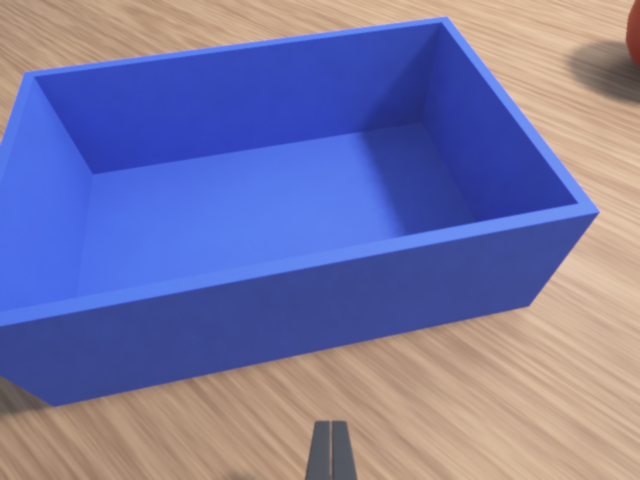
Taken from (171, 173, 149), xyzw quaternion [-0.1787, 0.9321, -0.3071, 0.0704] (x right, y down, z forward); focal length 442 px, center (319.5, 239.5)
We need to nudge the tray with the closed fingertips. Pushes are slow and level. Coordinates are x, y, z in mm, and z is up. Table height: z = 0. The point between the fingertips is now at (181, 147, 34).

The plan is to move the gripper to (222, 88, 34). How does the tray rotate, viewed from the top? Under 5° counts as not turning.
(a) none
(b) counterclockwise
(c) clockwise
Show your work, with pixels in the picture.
The push goes from (330, 428) to (281, 209).
In the picture, it goes mostly up.
The center of mass is at (276, 201). Projected to the push's height, it's at (272, 174).
The push's line passes through the center of mass.
Pushing up, through the center of mass, slides it with almost no turn.
Answer: a
